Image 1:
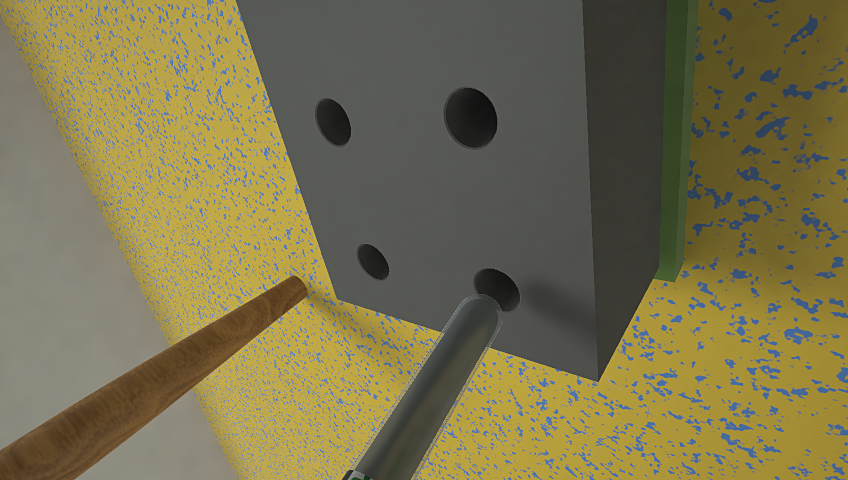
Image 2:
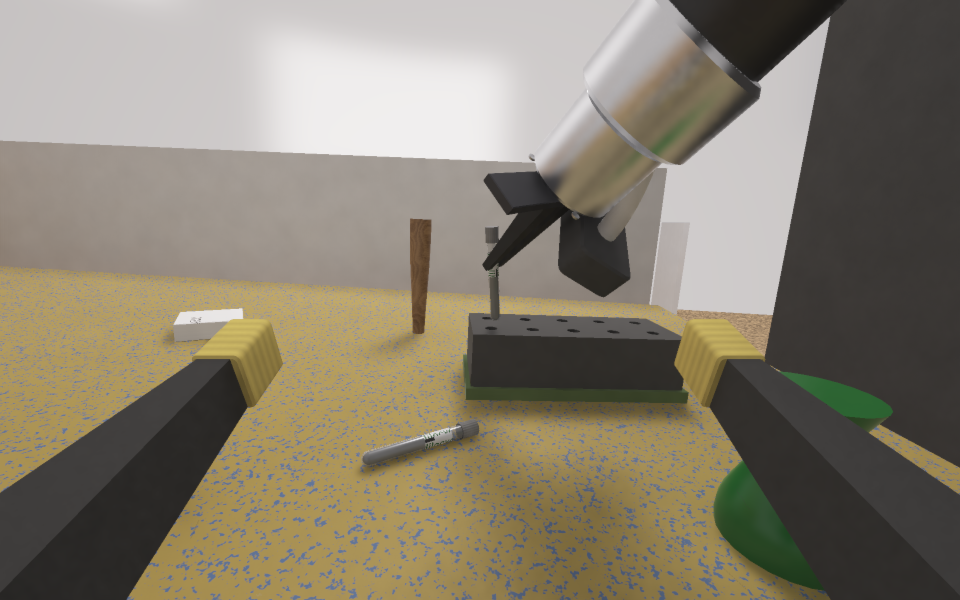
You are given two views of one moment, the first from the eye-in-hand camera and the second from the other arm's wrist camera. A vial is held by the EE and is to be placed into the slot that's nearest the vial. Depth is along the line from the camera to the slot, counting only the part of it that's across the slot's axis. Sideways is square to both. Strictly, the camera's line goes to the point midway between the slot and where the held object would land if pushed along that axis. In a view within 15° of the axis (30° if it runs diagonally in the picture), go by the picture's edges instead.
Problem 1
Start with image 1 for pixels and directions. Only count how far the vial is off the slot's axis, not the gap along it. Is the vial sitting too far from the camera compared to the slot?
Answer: No
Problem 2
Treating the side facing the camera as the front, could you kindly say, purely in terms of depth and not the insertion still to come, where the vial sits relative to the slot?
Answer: In front of it
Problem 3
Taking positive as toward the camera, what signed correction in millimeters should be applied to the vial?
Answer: -3.9 mm
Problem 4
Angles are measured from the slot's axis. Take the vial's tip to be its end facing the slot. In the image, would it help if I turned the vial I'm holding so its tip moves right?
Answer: Yes
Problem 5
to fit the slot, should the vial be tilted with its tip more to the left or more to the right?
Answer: right
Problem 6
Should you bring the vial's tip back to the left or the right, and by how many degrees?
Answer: The right, 8°
